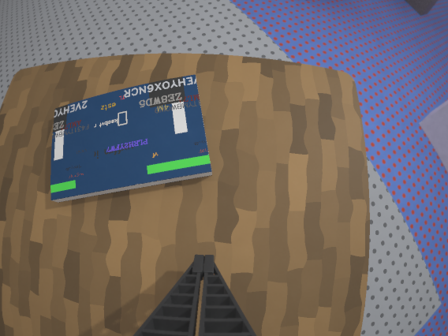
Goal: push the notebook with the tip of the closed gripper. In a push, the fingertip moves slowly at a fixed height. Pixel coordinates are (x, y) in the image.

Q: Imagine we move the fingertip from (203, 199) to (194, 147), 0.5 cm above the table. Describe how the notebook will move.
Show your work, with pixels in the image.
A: In the image, it goes mostly up.
The center of mass is at (121, 136).
The push's line passes right of the center of mass.
Pushing up, right of the center of mass, turns it counterclockwise.
Answer: It slides, and turns counterclockwise by about 15° (seen from above).
